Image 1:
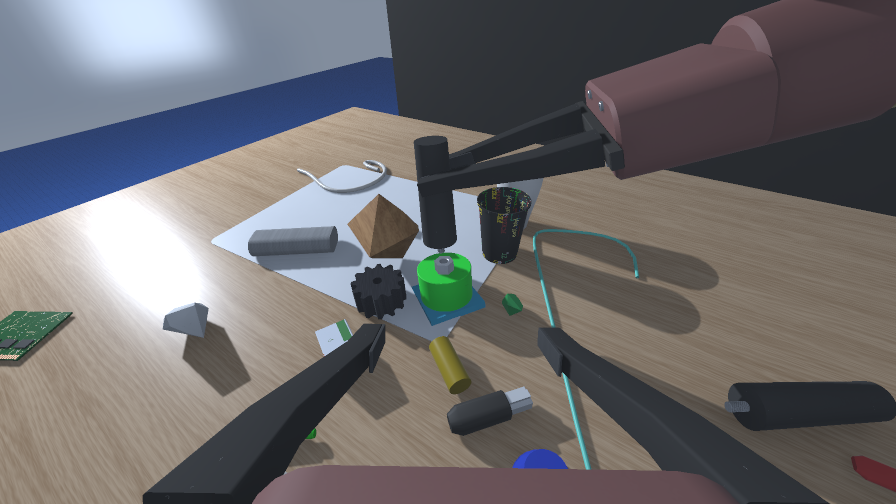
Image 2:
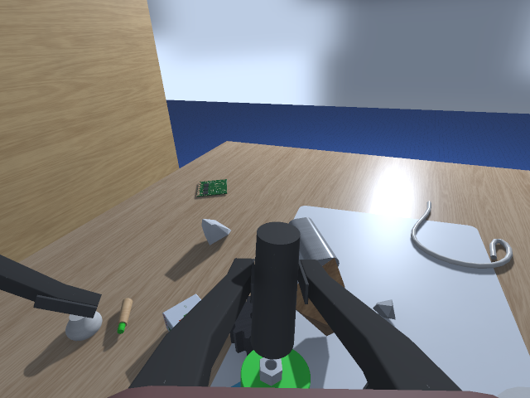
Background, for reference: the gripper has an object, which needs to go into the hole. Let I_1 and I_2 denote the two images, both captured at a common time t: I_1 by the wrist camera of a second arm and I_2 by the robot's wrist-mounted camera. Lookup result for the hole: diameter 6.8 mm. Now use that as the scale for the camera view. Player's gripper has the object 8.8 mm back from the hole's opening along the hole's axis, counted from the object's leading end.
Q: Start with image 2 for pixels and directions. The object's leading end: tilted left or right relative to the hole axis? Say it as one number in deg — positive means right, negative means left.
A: 0
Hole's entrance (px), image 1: (443, 260)
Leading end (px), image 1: (441, 251)
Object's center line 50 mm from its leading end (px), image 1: (435, 191)
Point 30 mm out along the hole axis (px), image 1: (440, 227)
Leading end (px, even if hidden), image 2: (271, 352)
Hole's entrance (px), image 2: (270, 364)
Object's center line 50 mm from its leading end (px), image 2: (275, 288)
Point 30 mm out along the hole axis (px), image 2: (272, 329)
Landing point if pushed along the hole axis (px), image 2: (271, 362)
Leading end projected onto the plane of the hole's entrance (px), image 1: (442, 260)

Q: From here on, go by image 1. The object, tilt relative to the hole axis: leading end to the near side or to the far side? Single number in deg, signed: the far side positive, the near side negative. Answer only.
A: 0
